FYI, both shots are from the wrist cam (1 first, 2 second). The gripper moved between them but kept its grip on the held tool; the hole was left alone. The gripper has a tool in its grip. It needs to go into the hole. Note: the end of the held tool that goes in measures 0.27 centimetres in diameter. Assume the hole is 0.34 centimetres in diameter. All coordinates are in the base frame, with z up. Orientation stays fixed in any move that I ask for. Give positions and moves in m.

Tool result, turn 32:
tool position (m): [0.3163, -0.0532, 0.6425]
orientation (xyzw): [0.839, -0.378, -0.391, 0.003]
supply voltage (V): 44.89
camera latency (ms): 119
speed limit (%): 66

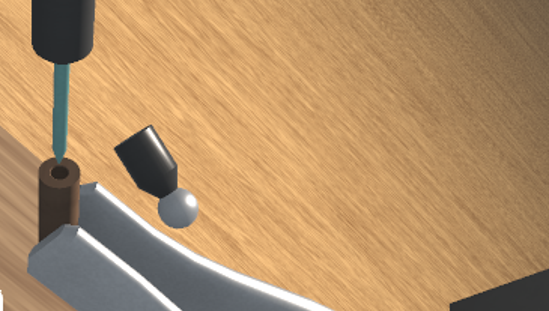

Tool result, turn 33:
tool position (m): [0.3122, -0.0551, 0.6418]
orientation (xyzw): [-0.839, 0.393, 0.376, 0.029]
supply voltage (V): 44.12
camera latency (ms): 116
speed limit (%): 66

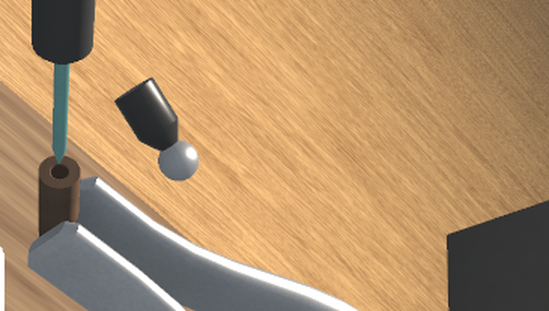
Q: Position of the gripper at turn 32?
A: [0.3163, -0.0532, 0.6425]
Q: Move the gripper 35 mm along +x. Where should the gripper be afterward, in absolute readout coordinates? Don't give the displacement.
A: [0.3472, -0.0551, 0.6418]
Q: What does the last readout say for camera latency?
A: 116 ms
